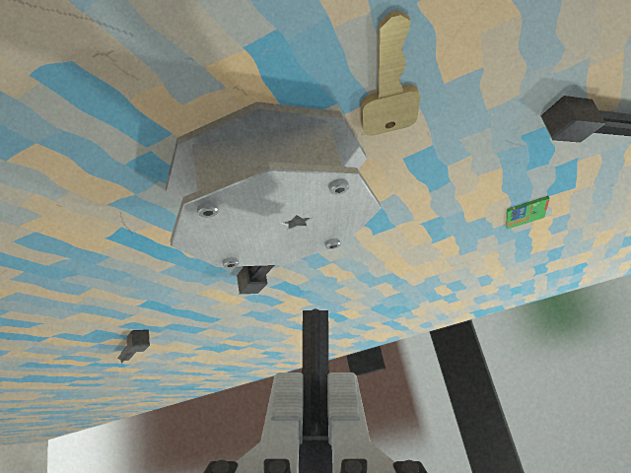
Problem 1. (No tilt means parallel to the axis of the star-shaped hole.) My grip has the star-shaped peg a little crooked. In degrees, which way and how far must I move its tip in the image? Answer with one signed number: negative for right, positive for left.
12°
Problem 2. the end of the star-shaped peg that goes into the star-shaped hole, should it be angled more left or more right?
left
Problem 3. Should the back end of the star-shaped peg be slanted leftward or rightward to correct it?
It should be slanted rightward.
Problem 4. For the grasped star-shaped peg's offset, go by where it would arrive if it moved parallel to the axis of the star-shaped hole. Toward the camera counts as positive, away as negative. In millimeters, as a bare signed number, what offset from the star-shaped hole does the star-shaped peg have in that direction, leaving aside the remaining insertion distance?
-4
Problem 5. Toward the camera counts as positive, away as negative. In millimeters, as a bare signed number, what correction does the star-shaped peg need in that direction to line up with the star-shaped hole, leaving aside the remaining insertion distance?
4
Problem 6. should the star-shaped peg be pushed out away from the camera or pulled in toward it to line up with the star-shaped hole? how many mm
pulled in toward the camera, 4 mm
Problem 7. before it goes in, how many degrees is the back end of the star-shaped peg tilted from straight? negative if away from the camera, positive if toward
-2°
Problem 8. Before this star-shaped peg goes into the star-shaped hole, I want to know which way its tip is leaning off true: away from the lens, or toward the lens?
Toward the lens
